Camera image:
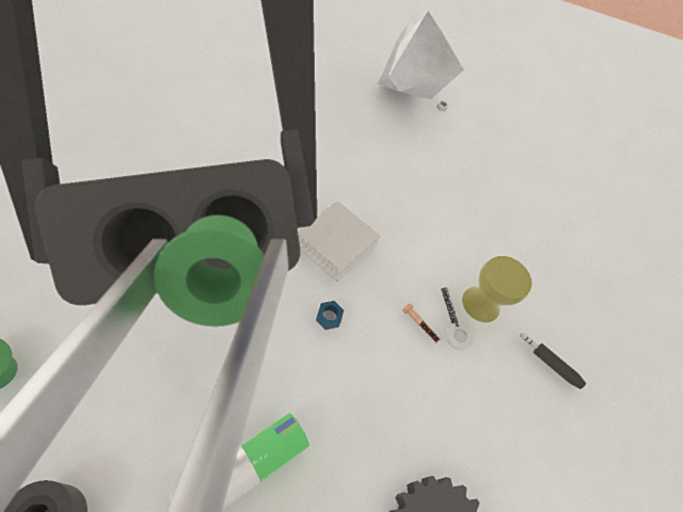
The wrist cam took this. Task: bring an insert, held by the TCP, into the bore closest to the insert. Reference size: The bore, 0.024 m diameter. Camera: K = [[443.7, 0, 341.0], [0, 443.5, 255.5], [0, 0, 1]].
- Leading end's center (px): (220, 249)
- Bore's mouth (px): (232, 230)
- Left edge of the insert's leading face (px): (182, 249)
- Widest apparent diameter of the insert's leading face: 76 px
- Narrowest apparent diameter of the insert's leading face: 64 px
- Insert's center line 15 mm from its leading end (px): (214, 275)
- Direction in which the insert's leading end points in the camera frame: [-0.14, -0.47, 0.87]
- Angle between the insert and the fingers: 10.6 deg
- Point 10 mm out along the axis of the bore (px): (231, 234)
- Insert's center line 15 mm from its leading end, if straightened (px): (215, 258)
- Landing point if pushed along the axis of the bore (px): (225, 237)
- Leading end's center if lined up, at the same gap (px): (228, 241)
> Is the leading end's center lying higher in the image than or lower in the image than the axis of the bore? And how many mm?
Lower, 2.3 mm
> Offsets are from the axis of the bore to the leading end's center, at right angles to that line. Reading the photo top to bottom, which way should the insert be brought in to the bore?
Toward the top
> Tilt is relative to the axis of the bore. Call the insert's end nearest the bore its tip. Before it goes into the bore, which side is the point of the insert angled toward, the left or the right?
It's angled toward the right.
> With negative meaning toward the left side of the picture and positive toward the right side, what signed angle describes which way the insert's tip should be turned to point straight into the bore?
-2.0°
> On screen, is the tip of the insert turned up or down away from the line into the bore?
up
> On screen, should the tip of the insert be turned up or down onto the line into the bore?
down
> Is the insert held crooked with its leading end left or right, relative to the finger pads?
Left
